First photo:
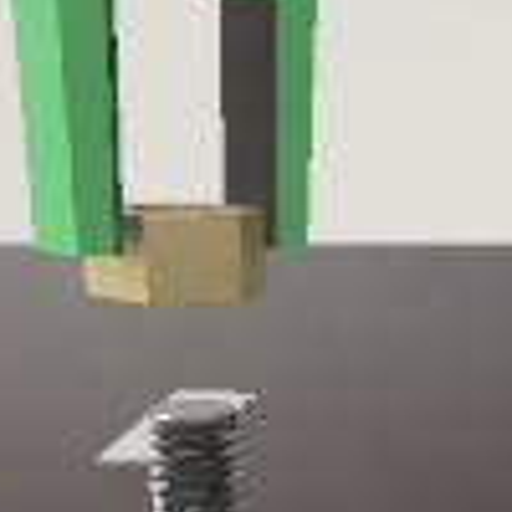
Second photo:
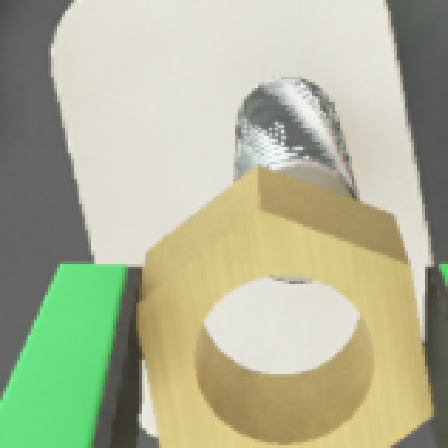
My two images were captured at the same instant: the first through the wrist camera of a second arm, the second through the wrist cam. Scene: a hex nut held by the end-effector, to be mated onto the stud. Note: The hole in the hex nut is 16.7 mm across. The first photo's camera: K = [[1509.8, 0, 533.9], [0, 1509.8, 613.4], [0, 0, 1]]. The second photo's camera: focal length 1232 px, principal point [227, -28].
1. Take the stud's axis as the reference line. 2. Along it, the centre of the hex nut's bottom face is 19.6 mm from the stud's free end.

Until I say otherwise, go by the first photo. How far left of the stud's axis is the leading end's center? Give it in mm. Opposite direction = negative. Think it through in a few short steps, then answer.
Leading end at [178, 293], stud at [194, 408]
Gap along the axis ≈ 19.6 mm
Pushed straight on, it lands at [184, 410]
Its miss has a component of 10.2 px left
Scale that way ≈ 6.02 px/mm
Offset = 10.2 / 6.02 = 1.7 mm
Final answer: 1.7

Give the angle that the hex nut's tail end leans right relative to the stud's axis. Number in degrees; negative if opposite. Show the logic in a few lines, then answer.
Leading end at [178, 293]
10 mm back along its center line: [175, 231]
If it were straight, that would be at [175, 231]
The difference has a component of 0.0 px right
At about 6.3 px/mm, that's 0.0 / 6.3 = 0.0 mm
Its tail end leans asin(0.0 / 10) = 0° that way
Final answer: 0

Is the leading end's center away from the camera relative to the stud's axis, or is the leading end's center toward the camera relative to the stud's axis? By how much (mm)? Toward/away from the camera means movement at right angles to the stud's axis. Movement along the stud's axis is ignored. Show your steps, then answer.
The first photo: leading end at [178, 293], stud at [194, 408]
The second photo: leading end at [280, 299], stud at [297, 223]
Let g be the gap along the axis, d the offset away from the first photo's camera, and s the offset to the right in the first photo
s ≈ -1.7 mm
In the first photo it looks 18.8 mm out along the axis: 0.98 g + 0.21 d = 18.8
In the second photo it looks 7.4 mm out along the axis: 0.36 g - 0.73 d + 0.58 s = 7.4
Solving: g = 19.6 mm, d = -1.8 mm
Final answer: toward, 1.8 mm
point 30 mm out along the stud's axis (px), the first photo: [186, 228]
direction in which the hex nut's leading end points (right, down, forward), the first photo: [-0.03, 0.94, 0.34]
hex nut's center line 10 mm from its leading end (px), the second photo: [283, 343]
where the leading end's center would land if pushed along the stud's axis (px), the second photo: [276, 229]

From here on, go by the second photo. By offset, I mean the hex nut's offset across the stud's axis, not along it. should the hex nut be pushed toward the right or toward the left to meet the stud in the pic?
toward the right

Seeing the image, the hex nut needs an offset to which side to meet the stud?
The right
